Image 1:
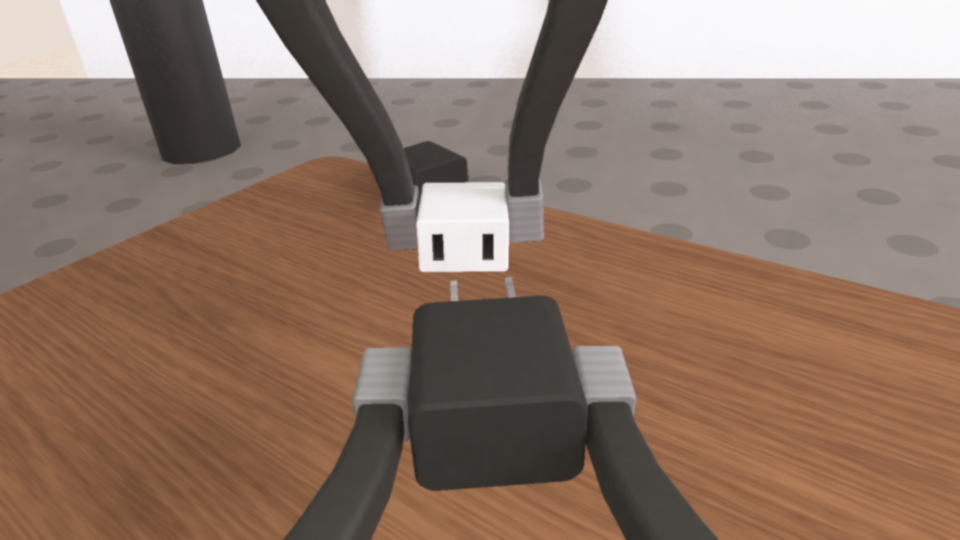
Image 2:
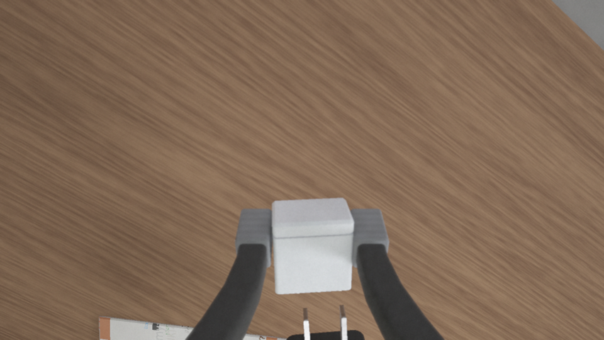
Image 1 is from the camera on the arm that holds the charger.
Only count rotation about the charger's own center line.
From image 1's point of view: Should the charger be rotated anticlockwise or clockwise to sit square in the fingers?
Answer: clockwise
